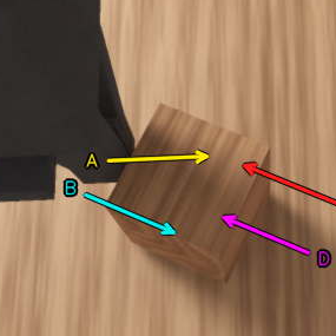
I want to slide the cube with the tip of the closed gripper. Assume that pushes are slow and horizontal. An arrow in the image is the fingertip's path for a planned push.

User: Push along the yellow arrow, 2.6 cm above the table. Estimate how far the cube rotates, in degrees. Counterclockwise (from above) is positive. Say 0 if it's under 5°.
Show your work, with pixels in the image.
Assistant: The push goes from (108, 160) to (206, 156).
In the image, it goes mostly right.
The center of mass is at (195, 198).
The push's line passes above the center of mass.
Pushing right, above the center of mass, turns it clockwise.
Answer: -27
